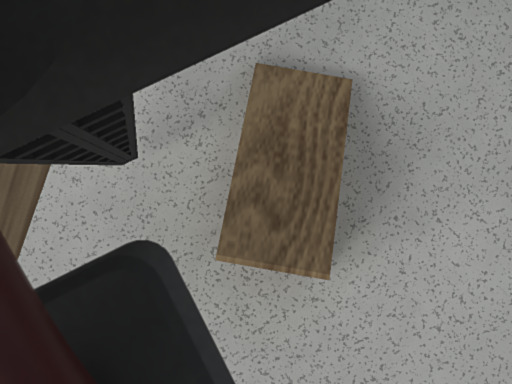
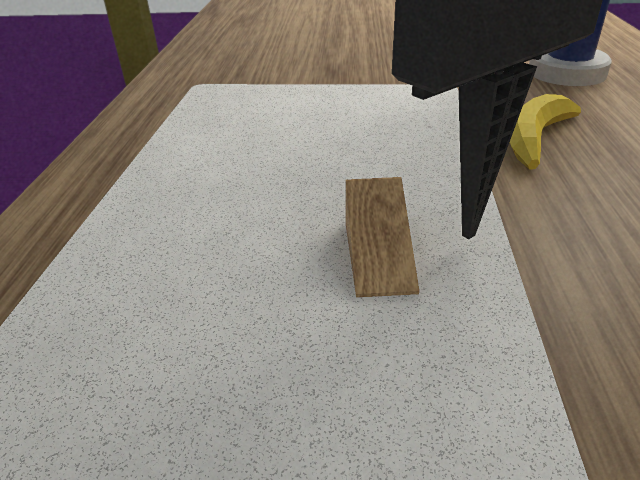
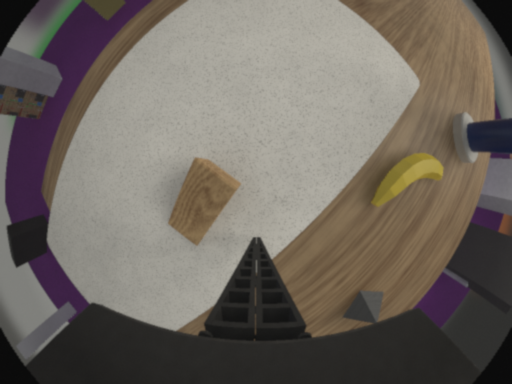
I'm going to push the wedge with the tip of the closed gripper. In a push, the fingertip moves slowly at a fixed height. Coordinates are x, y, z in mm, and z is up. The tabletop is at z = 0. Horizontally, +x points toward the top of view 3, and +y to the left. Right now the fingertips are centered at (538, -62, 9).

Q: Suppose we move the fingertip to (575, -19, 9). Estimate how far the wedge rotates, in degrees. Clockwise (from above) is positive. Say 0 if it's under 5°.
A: 0
